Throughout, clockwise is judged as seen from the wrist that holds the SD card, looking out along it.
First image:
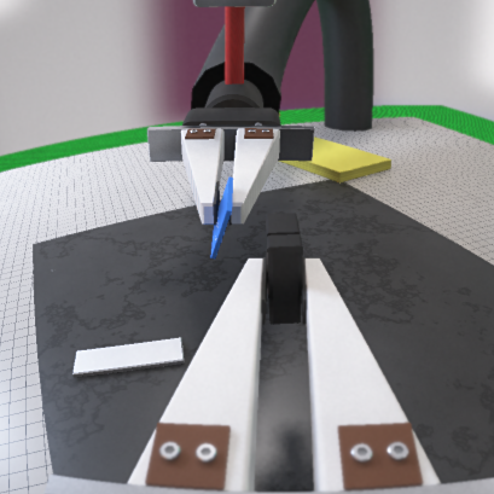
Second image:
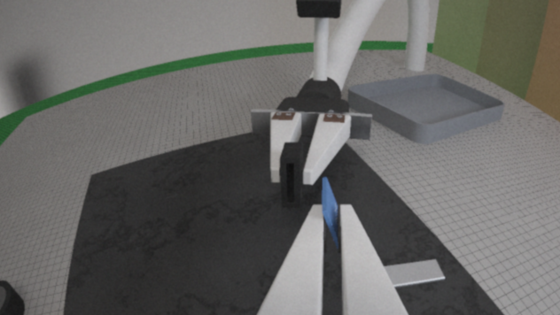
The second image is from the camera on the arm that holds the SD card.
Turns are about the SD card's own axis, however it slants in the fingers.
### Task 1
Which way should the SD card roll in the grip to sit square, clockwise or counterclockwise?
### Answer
Clockwise
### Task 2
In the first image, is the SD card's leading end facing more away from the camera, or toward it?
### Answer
Toward
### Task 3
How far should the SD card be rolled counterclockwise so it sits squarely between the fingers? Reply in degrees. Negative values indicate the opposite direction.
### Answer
-17.9
